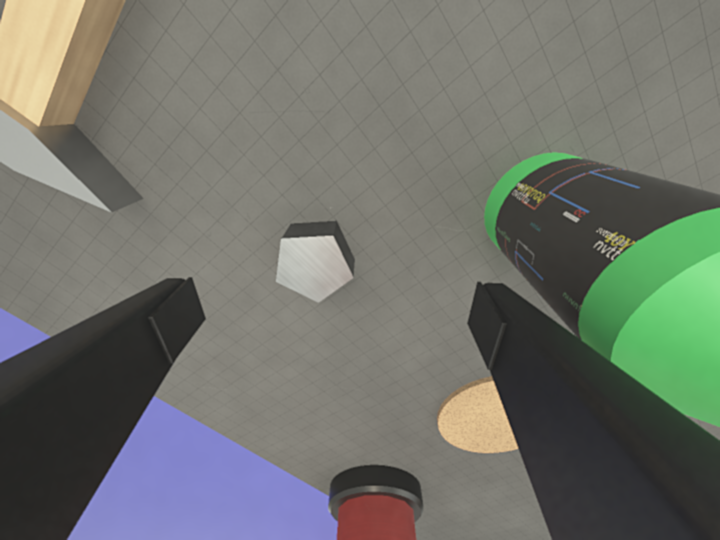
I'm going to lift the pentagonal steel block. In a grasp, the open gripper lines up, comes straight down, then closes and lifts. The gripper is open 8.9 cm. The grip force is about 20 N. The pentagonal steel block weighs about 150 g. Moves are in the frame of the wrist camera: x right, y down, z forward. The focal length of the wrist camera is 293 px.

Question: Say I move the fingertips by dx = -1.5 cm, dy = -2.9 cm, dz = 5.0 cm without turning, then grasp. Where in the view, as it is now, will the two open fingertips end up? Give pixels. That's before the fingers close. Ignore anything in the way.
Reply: (224, 230) and (402, 232)

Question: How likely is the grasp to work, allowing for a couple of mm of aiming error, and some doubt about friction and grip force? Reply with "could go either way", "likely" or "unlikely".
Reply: likely

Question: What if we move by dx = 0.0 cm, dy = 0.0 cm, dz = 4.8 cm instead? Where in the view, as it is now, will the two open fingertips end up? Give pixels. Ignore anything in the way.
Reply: (253, 290) and (434, 292)
